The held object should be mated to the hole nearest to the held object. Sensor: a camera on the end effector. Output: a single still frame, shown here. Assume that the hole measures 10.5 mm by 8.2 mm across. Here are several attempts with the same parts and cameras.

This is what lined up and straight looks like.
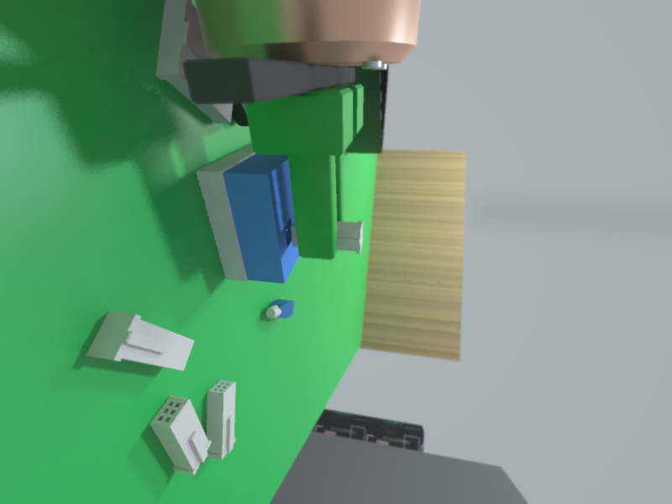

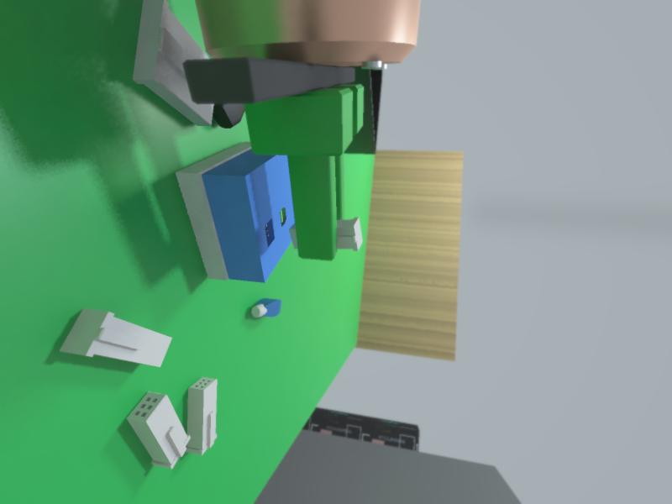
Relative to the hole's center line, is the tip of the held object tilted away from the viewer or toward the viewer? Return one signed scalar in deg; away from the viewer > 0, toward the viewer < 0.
11
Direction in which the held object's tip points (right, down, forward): [-0.94, 0.00, 0.35]
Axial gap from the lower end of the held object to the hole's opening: 11.0 mm

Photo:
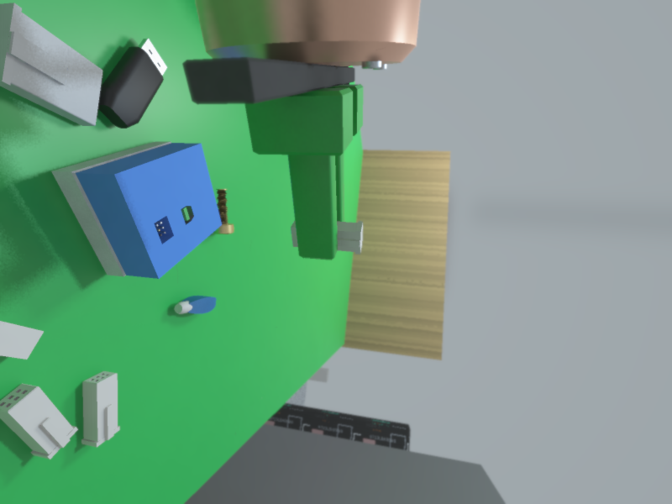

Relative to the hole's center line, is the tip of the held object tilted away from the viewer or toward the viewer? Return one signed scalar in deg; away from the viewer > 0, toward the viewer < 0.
-1
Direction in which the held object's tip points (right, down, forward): [-0.98, -0.09, 0.15]
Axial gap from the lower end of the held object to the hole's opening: 60.0 mm
